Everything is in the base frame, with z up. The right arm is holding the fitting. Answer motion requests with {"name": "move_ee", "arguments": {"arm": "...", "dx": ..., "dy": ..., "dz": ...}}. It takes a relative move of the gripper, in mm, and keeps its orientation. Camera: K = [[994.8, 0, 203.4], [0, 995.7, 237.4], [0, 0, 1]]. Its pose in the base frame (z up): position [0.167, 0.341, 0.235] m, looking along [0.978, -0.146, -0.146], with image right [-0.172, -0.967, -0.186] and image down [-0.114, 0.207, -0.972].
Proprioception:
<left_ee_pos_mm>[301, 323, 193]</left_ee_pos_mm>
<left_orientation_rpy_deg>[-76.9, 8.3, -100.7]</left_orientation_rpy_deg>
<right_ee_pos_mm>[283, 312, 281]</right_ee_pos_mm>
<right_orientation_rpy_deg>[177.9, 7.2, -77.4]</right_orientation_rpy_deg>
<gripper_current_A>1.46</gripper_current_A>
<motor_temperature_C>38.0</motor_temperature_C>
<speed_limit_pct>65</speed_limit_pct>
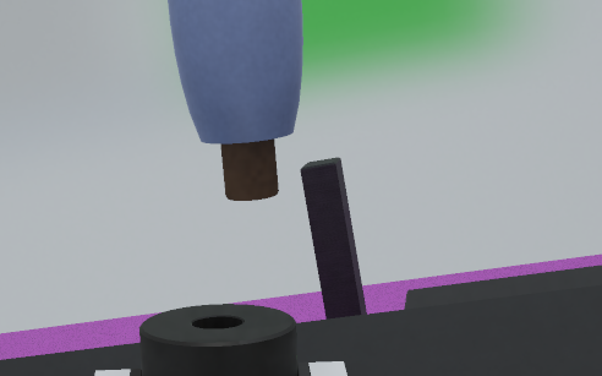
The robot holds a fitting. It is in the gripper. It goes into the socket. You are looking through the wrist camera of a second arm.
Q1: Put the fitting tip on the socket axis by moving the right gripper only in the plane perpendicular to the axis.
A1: {"name": "move_ee", "arguments": {"arm": "right", "dx": 9, "dy": 3, "dz": 1}}
